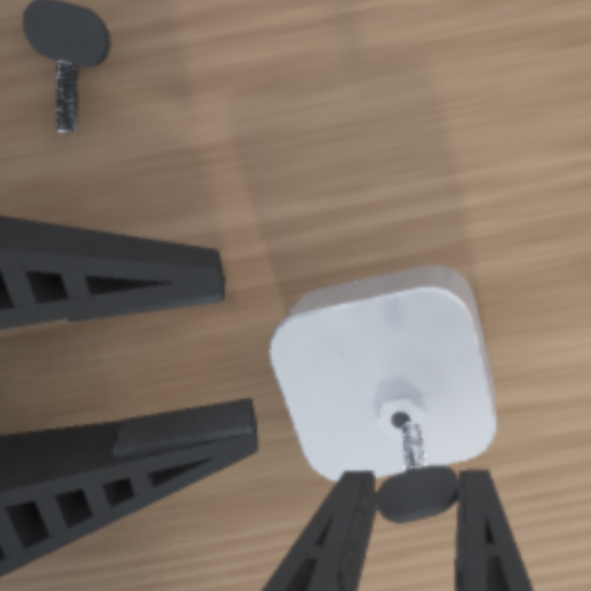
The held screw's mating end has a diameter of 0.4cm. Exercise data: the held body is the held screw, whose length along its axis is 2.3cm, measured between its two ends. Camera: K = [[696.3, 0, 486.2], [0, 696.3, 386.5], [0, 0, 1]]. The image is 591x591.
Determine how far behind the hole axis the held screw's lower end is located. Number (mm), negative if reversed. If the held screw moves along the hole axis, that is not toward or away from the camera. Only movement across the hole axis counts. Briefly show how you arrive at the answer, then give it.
Tip at [411, 428], hole at [400, 420]
Gap along the axis ≈ 7.0 mm
Pushed straight in, it lands at [414, 413]
Its miss has a component of 9.9 px toward the viewer
Scale that way ≈ 4.37 px/mm
Offset = 9.9 / 4.37 = 2.3 mm
Answer: -2.3
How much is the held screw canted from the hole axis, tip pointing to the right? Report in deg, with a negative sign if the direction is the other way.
-11
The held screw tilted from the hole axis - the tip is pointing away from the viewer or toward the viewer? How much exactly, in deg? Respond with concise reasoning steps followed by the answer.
Tip at [411, 428]
20 mm back along its center line: [419, 502]
If it were straight, that would be at [401, 482]
The difference has a component of 19.1 px away from the viewer
At about 5.0 px/mm, that's 19.1 / 5.0 = 3.8 mm
Its tail end leans asin(3.8 / 20) = 11° that way, so its tip points toward the viewer
Answer: toward, 11 degrees
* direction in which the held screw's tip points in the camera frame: [-0.15, -0.60, 0.79]
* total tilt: 16 degrees
